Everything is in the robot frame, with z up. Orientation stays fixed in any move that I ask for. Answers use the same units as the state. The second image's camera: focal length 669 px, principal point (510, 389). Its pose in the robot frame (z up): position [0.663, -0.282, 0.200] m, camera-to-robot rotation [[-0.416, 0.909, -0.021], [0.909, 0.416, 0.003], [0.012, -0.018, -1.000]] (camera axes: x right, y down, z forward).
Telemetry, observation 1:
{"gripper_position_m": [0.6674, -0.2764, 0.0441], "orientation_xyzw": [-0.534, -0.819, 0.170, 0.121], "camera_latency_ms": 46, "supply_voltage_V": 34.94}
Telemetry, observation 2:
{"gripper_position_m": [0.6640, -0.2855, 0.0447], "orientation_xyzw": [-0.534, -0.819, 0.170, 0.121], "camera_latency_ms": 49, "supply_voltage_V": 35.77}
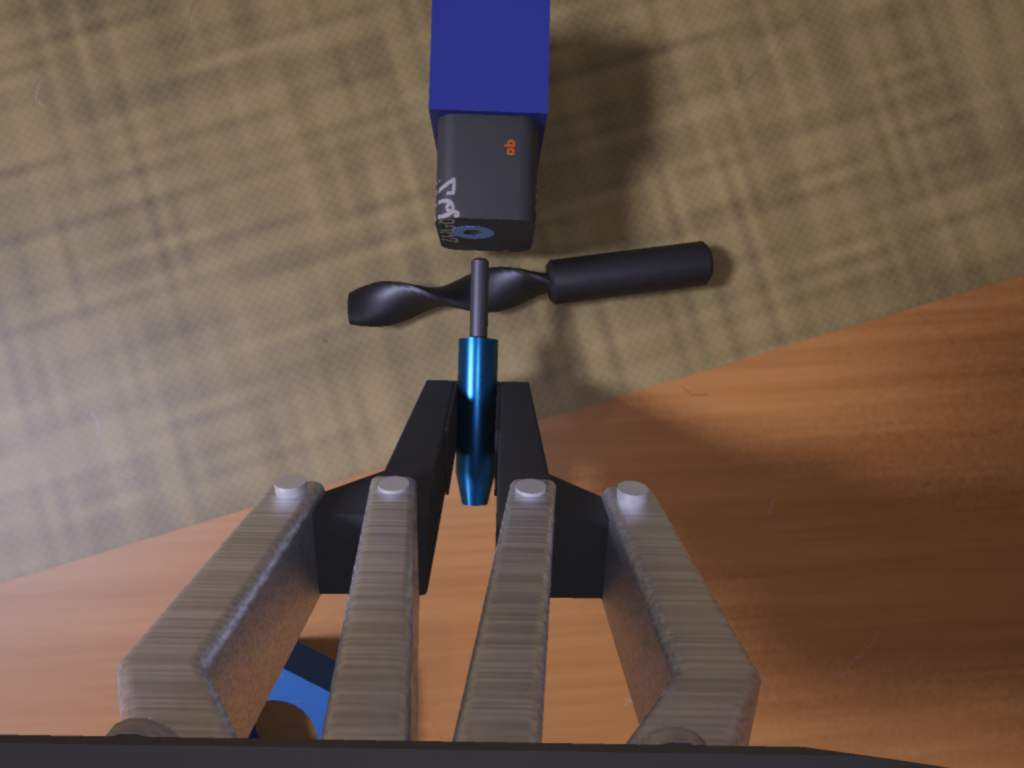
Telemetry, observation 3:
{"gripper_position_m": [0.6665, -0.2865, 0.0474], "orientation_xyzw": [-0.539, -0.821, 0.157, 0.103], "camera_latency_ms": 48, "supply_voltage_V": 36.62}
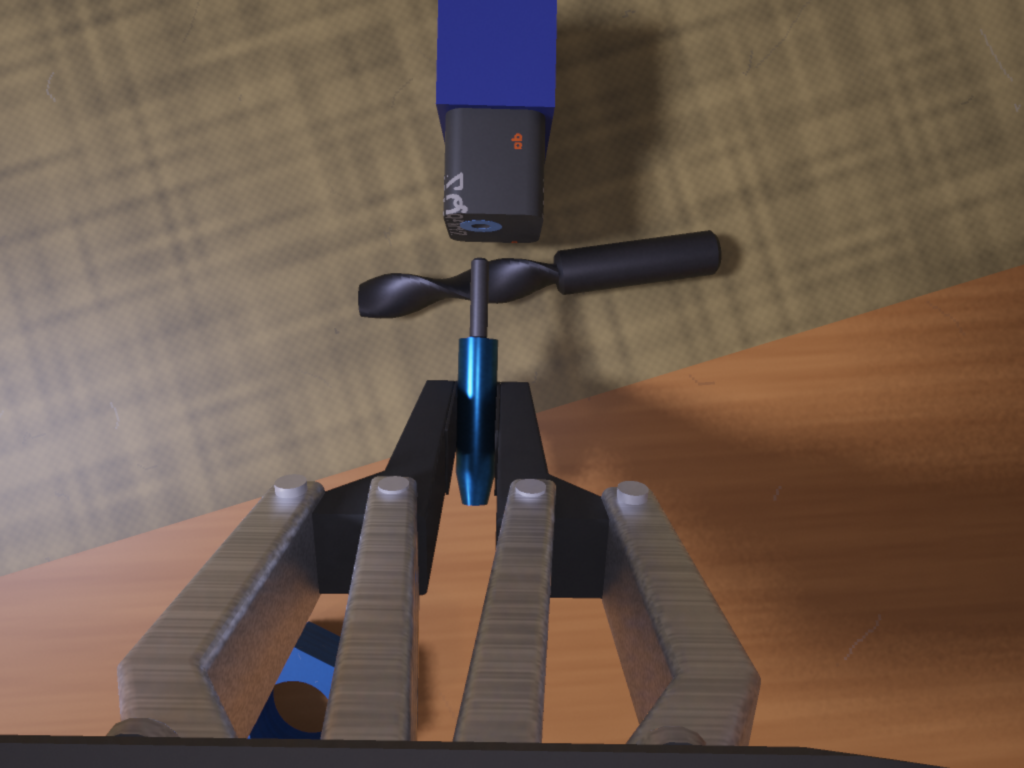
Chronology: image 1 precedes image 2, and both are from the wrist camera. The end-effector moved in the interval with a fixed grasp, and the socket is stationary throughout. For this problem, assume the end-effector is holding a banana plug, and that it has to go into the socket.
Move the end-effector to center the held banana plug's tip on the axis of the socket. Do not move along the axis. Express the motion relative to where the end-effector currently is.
[0.0000, 0.0000, 0.0000]
